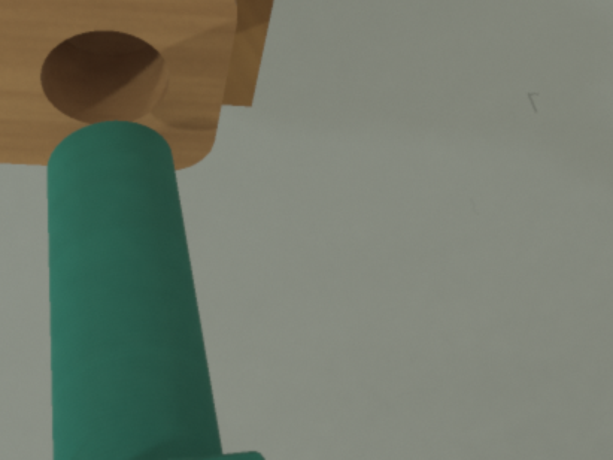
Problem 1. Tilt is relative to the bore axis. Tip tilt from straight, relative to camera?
2° away from the camera.

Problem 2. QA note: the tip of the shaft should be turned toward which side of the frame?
Right

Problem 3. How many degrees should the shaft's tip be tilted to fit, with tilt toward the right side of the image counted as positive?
6°

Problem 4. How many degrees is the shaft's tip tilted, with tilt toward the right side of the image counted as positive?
-6°

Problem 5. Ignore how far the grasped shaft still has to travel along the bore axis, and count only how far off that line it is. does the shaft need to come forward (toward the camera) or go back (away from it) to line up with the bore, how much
forward, 8 mm

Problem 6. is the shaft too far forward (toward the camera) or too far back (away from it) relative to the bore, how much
too far back, 8 mm

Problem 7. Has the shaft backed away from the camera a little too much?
Yes

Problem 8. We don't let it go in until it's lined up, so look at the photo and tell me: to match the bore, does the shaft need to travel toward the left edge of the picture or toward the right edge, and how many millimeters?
Toward the left edge, 1 mm

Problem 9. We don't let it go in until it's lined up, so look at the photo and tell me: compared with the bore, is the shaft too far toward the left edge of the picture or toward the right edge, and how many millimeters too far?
Toward the right edge, 1 mm

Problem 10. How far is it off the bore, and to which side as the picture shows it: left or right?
1 mm to the right
